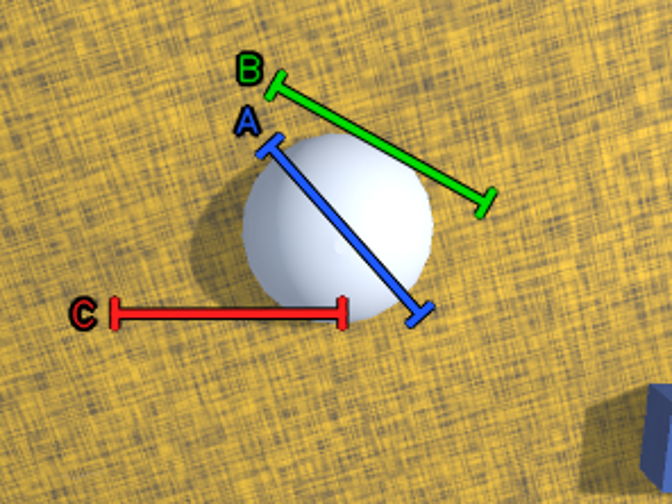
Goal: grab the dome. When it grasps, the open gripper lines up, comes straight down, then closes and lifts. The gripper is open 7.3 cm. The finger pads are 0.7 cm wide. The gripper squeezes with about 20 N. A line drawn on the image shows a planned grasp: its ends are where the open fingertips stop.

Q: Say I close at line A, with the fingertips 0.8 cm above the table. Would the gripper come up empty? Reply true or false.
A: false
